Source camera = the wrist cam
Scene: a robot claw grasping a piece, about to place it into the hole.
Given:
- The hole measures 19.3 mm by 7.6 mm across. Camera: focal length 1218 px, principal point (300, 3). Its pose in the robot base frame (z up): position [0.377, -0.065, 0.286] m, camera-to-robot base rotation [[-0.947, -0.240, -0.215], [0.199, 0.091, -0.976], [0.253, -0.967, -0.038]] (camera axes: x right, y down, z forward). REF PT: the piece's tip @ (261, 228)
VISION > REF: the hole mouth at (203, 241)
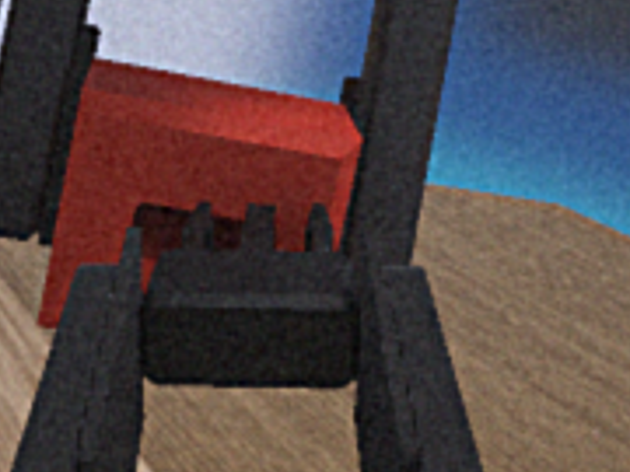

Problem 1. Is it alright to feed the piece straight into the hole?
No. Swing the piece's tail end 5.1 degrees right, pivoting on its tip. Twist it 11.1 degrees clockwise, as seen from its tail end. Move the piece 7.7 mm left and 1.3 mm away from the camera. Then guide it straight in.
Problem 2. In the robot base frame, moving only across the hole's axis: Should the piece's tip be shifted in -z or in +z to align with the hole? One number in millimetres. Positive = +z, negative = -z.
-3.9
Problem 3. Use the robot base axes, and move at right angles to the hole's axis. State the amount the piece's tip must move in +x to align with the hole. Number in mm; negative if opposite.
+6.7
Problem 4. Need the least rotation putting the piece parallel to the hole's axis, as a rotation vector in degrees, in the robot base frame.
[1, 0, 5]
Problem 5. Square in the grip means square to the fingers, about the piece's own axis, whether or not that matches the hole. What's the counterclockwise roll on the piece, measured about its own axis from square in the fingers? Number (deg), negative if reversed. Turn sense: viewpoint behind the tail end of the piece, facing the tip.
+0.1
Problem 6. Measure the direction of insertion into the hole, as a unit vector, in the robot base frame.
[-0.09, -0.99, 0.09]
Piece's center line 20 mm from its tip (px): (255, 284)
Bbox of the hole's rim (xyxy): [125, 200, 281, 280]
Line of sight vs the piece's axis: 18.6 degrees
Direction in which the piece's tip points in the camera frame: [0.00, -0.14, 0.99]
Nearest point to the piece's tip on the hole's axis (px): (203, 244)
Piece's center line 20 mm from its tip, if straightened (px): (271, 286)
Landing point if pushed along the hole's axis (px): (260, 225)
